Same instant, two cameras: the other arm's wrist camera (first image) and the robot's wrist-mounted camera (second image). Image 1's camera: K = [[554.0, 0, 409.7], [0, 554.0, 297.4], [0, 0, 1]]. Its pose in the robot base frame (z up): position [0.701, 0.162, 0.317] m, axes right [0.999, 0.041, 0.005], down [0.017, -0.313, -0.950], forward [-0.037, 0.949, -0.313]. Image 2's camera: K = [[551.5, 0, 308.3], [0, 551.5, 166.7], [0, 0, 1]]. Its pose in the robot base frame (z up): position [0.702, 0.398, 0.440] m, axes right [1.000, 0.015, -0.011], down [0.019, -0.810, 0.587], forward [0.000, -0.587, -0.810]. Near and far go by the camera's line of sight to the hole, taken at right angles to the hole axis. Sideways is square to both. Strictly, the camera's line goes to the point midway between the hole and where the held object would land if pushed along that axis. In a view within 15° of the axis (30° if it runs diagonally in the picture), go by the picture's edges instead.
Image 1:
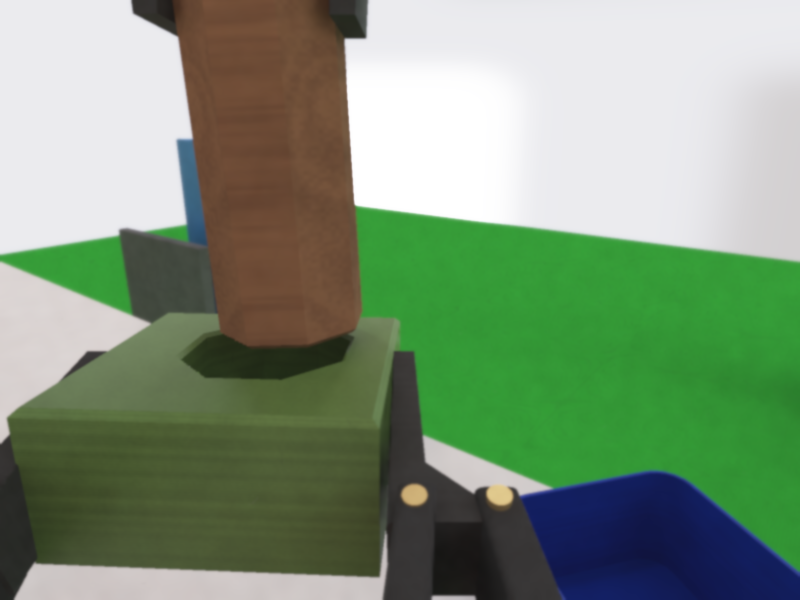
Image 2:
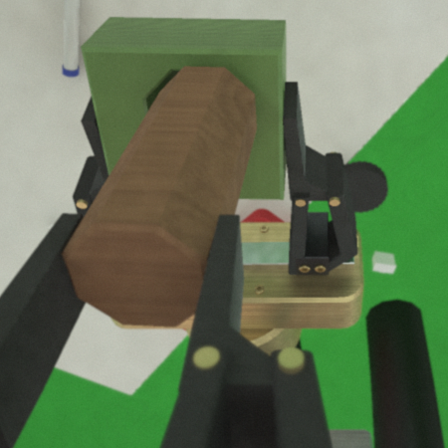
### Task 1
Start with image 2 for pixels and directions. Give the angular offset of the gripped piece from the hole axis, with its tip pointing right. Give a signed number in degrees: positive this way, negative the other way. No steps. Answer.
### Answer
2
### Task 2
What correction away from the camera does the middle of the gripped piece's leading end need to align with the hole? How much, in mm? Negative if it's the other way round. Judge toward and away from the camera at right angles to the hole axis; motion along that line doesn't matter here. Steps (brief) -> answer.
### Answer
Image 2: tip at (209, 108), hole at (199, 119)
Image 1: tip at (294, 325), hole at (269, 346)
Let g be the gap along the axis, d the offset away from image 2's camera, and s the offset to the right in image 2
s ≈ 2.2 mm
In image 2 it looks -5.1 mm out along the axis: 0.5 g + 0.86 d - 0.01 s = -5.1
In image 1 it looks 5.0 mm out along the axis: 0.94 g - 0.26 d - 0.21 s = 5.0
Solving: g = 3.6 mm, d = -8.0 mm
Answer: 8.0
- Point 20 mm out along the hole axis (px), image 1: (265, 269)
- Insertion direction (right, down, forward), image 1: [-0.01, 0.96, 0.26]
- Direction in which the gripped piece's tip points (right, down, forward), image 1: [0.04, 0.96, 0.29]
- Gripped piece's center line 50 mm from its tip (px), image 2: (175, 190)
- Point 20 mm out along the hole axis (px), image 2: (189, 146)
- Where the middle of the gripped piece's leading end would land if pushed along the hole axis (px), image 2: (211, 104)
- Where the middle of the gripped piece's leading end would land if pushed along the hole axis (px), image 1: (295, 338)
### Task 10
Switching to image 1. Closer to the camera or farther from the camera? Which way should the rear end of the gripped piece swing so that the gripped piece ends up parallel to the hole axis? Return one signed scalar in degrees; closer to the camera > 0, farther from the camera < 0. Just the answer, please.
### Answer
-1
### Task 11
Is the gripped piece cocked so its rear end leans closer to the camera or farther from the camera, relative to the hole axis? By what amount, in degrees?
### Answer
Closer, 1°
